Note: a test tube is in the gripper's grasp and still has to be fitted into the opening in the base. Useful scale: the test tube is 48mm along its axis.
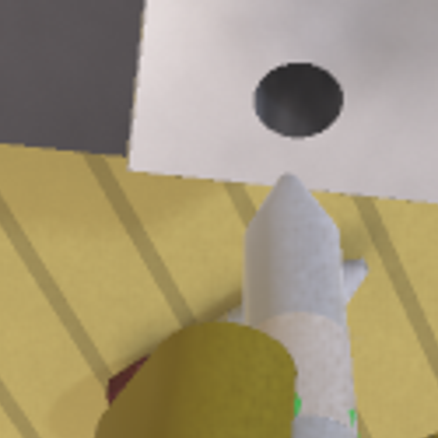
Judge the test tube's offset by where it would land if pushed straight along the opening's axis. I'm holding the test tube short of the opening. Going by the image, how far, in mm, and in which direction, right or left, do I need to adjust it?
1.3 mm, right
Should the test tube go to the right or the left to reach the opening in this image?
The right
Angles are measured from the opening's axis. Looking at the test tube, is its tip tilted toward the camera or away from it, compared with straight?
toward
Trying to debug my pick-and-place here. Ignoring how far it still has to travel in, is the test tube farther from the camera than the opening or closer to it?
Farther
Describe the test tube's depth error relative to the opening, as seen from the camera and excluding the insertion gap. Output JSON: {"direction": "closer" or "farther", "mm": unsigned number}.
{"direction": "farther", "mm": 1.8}
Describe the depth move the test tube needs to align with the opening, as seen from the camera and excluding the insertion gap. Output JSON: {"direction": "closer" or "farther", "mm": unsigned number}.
{"direction": "closer", "mm": 1.8}
